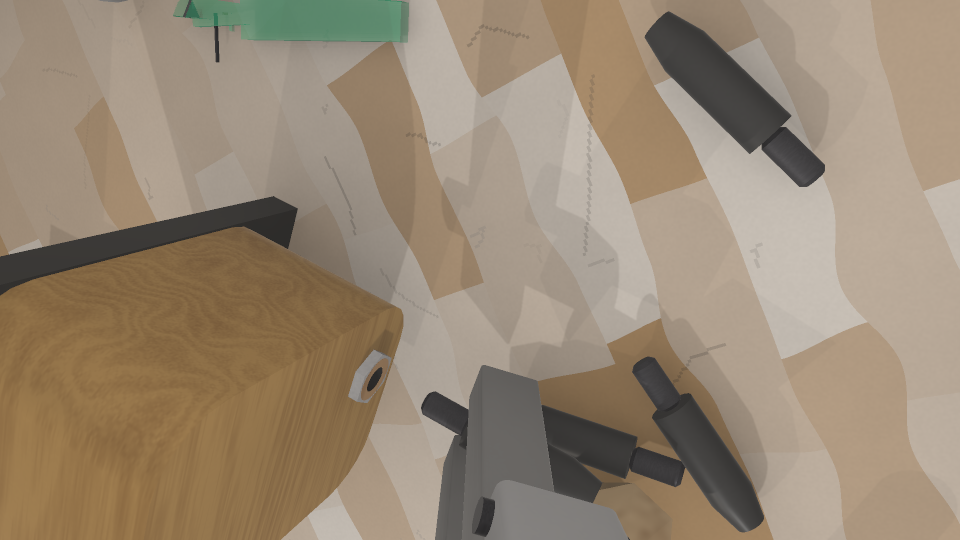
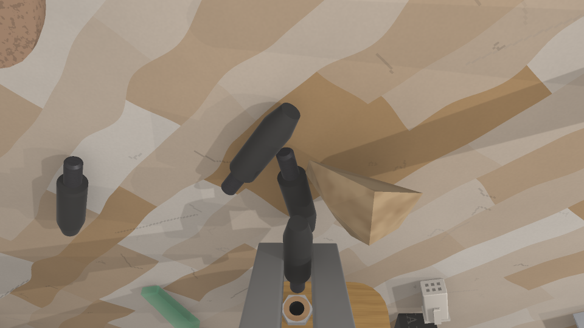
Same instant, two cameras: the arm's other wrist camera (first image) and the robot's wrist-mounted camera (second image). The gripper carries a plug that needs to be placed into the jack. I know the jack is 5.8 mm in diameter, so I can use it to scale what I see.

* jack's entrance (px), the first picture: [374, 379]
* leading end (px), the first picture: [425, 401]
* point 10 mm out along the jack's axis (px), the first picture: [414, 401]
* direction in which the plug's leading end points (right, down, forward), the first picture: [-0.86, -0.43, 0.27]
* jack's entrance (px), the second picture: [296, 308]
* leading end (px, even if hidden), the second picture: [297, 287]
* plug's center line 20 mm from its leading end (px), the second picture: [297, 258]
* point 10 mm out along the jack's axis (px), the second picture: [296, 296]
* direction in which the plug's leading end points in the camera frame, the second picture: [0.01, 0.69, 0.72]
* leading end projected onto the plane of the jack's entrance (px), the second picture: [297, 301]
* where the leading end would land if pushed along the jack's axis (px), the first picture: [380, 375]

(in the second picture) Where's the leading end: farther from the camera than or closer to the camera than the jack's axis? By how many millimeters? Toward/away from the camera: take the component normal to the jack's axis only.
2.6 mm farther

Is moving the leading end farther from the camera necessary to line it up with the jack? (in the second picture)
no
